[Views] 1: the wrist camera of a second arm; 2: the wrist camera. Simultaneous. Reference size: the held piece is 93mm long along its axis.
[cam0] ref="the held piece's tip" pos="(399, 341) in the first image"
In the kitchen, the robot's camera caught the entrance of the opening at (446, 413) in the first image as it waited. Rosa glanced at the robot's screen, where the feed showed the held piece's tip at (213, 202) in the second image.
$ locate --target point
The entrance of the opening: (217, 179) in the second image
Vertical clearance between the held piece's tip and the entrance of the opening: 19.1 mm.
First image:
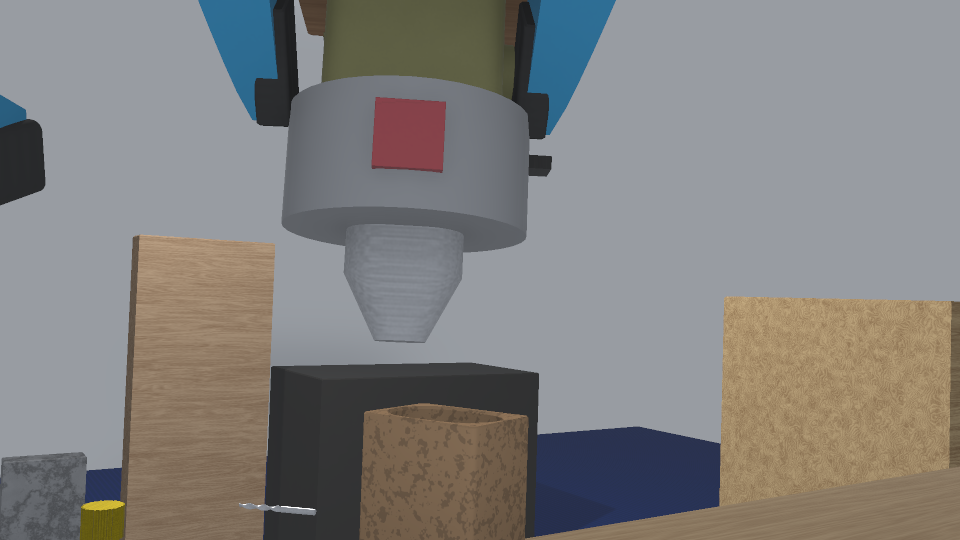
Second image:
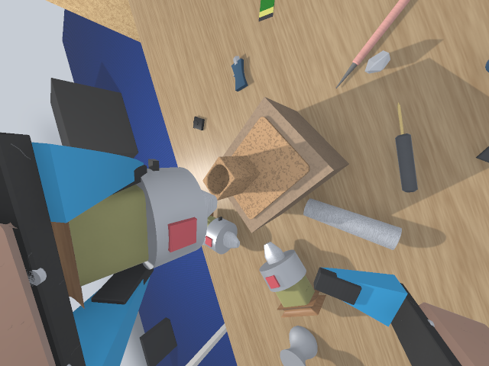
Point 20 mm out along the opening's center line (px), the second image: (199, 182)
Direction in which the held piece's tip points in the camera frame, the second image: [0.71, -0.12, 0.69]
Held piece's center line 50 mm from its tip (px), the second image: (145, 217)
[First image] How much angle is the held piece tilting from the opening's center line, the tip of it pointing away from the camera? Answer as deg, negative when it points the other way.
-6
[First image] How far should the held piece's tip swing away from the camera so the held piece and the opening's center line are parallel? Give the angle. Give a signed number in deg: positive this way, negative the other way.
6
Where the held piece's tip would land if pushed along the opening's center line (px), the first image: (396, 423)
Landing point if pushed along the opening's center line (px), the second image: (230, 197)
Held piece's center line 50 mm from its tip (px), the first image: (410, 136)
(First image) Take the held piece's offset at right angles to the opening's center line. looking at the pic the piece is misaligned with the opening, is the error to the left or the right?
to the left
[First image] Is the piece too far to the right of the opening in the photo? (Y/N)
N
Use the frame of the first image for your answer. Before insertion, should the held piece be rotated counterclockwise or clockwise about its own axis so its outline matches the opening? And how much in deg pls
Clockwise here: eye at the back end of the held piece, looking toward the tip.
Clockwise, 38°
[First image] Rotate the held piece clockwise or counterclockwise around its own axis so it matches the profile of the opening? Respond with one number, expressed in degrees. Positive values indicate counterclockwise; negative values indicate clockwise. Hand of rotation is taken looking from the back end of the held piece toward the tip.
-38
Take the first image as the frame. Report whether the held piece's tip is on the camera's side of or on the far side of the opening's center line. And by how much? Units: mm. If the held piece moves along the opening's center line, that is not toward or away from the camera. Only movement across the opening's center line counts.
Camera's side, 17.2 mm
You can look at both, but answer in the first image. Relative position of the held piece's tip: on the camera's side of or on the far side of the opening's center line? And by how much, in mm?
Camera's side, 17.2 mm
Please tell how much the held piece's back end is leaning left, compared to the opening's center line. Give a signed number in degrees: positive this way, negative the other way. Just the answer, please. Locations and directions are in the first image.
-1
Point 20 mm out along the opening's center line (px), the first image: (449, 335)
